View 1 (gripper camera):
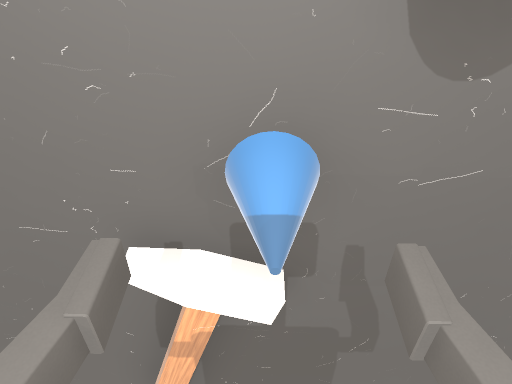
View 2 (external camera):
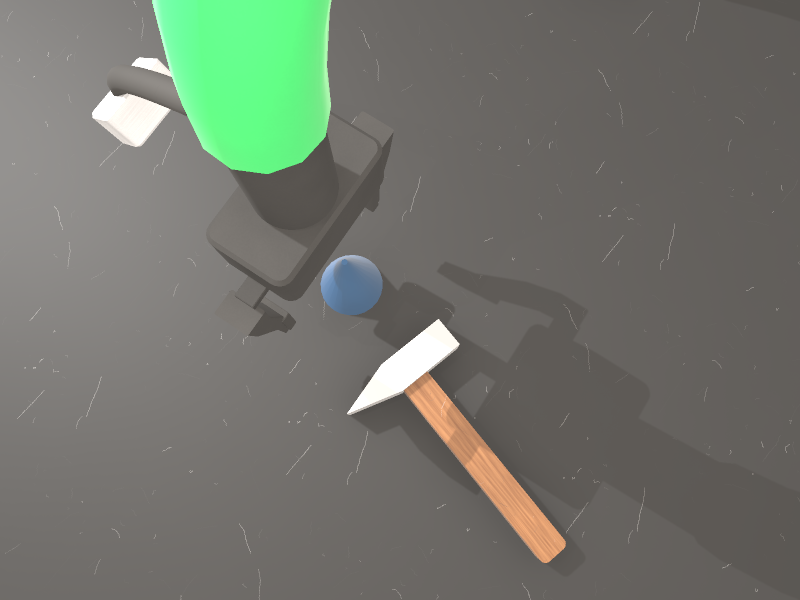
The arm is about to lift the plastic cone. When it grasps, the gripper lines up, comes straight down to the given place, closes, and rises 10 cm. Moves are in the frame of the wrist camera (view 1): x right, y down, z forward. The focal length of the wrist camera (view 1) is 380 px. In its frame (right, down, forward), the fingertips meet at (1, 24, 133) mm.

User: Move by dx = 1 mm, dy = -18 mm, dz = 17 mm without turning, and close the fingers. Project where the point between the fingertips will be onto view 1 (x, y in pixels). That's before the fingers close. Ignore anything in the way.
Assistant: (260, 206)

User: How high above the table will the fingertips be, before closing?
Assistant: 47 mm

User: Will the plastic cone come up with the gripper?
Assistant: No
